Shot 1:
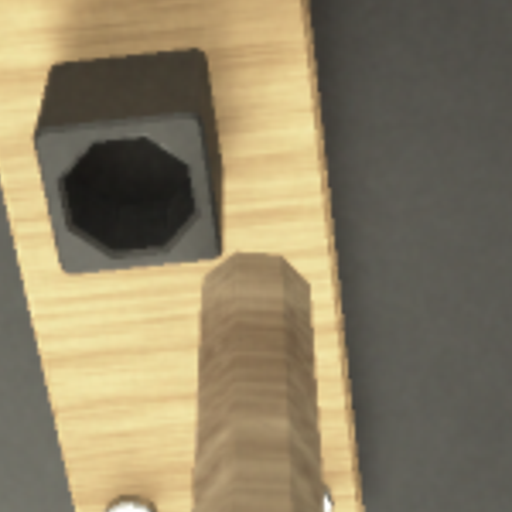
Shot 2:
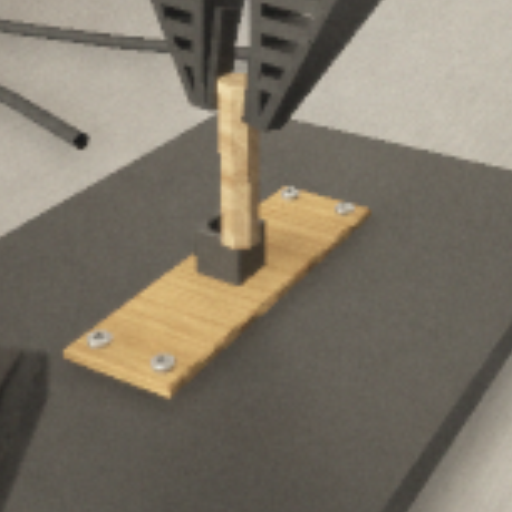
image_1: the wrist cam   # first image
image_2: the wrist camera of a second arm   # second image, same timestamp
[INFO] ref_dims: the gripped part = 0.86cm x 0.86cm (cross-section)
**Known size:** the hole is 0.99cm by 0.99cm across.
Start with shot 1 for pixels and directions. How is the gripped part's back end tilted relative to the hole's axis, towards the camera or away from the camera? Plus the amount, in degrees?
0°
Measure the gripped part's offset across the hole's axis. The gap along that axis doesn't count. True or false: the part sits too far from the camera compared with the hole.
True
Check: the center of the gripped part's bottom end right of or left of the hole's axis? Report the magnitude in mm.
Right, 10.3 mm
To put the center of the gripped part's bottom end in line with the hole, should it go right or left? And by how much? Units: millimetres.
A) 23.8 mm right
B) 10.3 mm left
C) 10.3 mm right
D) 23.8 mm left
B
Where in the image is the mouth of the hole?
[129, 198]
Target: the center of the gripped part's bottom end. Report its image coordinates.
[254, 296]
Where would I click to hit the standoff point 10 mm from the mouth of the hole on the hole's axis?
[121, 262]
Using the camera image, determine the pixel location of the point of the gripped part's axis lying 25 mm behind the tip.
[257, 491]
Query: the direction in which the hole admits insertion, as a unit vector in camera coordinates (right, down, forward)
[-0.03, -0.53, 0.85]
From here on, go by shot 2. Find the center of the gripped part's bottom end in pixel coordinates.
[241, 240]
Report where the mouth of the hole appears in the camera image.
[230, 223]
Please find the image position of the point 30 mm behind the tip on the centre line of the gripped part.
[238, 121]
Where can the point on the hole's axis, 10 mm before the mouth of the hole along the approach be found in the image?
[229, 186]
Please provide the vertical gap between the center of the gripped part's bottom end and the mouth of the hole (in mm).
2.1 mm
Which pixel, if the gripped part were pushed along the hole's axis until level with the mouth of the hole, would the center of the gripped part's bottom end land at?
[241, 248]
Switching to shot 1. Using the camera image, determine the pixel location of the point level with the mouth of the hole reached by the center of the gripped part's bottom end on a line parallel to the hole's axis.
[254, 283]
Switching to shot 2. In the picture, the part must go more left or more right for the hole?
More left
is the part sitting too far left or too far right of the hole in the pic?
too far right
